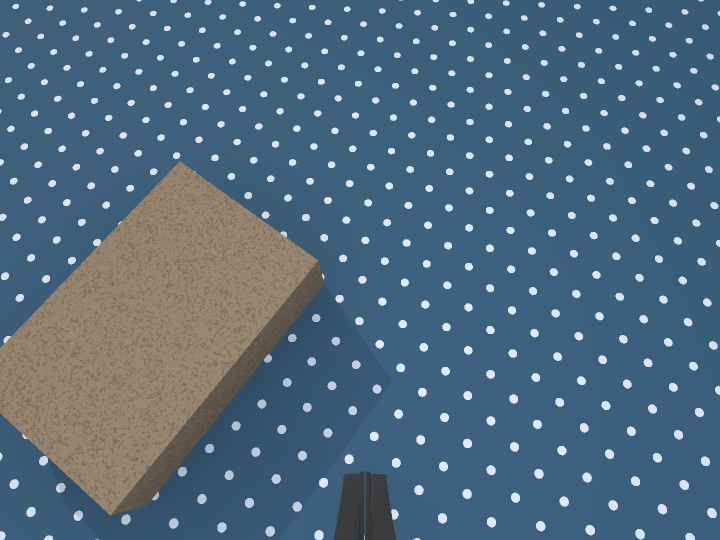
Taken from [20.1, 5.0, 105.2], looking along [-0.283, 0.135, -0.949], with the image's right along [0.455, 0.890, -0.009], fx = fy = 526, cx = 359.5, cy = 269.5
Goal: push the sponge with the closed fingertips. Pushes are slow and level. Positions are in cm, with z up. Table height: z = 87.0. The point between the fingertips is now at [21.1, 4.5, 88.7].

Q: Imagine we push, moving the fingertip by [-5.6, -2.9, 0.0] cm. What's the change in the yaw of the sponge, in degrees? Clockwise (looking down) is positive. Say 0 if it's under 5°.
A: 0

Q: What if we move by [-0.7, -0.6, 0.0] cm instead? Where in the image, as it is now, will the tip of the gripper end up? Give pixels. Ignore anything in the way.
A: [334, 471]

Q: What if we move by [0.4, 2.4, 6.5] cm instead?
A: [493, 467]

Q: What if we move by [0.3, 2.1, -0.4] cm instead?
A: [430, 460]
